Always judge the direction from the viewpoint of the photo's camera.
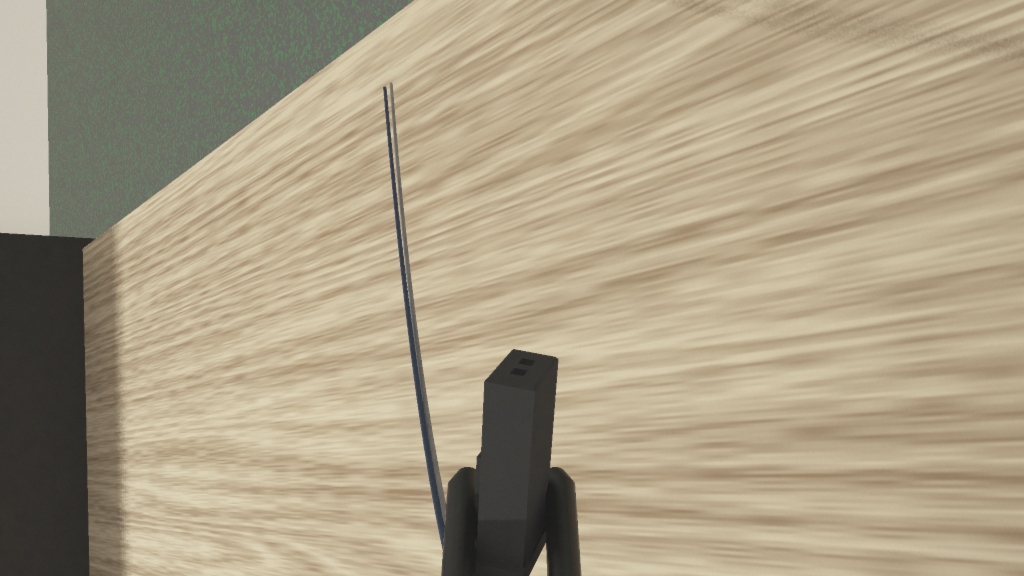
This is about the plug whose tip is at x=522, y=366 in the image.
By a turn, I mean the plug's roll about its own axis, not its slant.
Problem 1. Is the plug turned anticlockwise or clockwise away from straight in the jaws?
clockwise
